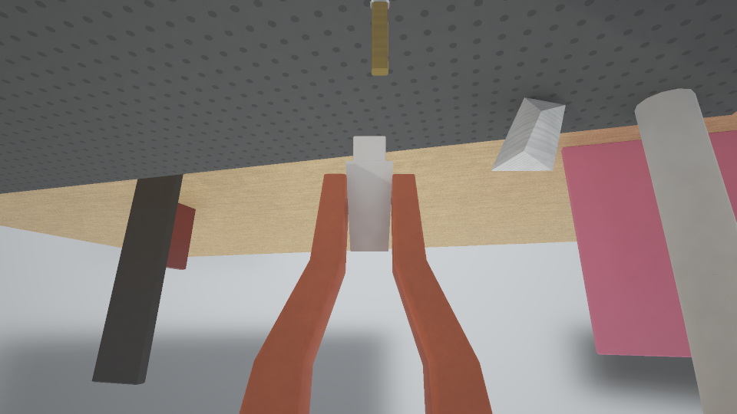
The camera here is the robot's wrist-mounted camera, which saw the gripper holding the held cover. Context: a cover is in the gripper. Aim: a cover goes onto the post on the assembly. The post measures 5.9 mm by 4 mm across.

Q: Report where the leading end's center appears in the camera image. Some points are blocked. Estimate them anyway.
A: [369, 138]

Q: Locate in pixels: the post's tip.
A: [379, 71]

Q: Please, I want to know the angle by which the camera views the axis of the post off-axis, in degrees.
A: 52

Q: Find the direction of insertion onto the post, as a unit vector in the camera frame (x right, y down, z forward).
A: [0.00, -0.95, 0.30]

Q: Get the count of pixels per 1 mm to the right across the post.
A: 2.9

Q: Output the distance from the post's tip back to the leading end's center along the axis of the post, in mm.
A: 22.5

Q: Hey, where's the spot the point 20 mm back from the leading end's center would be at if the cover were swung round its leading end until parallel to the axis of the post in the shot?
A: [369, 193]

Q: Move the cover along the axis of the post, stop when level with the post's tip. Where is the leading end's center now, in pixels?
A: [370, 83]

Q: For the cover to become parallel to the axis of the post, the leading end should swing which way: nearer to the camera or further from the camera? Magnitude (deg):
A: 16 degrees further

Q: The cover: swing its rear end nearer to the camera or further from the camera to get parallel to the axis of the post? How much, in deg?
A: 16 degrees nearer

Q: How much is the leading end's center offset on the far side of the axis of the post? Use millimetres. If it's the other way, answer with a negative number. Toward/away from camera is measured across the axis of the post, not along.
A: 6.4

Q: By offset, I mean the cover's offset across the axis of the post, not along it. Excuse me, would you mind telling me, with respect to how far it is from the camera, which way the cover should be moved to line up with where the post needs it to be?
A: Nearer the camera

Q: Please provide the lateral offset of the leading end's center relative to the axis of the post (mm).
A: 7.2
